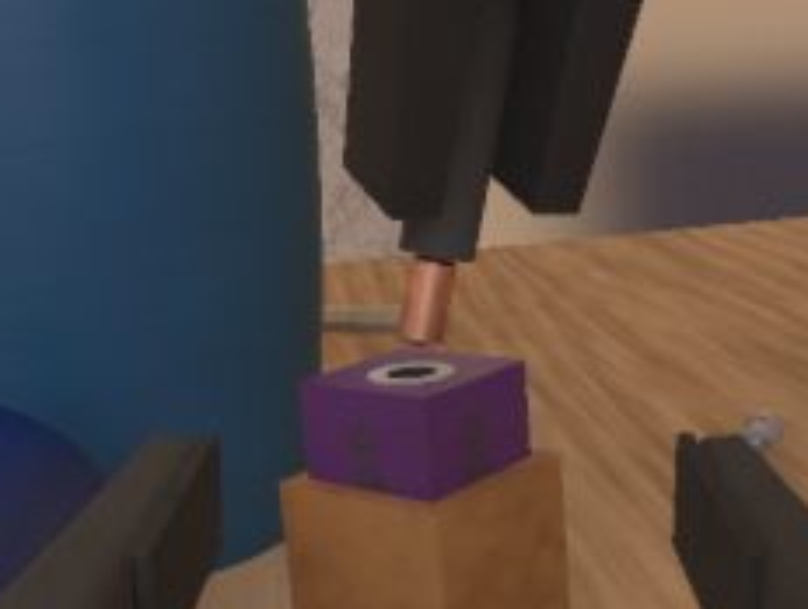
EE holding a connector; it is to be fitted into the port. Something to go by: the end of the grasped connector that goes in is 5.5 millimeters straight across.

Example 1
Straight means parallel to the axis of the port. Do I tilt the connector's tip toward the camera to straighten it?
No.

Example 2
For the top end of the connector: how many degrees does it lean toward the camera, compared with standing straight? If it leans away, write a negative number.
-5°

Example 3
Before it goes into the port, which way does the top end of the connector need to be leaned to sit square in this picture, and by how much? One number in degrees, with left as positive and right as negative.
15°

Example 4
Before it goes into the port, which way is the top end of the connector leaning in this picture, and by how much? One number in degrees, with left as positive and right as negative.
-15°

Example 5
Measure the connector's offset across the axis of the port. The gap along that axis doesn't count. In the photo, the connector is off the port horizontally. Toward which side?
The right side

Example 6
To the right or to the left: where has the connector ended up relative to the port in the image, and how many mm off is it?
To the right, 1.3 mm
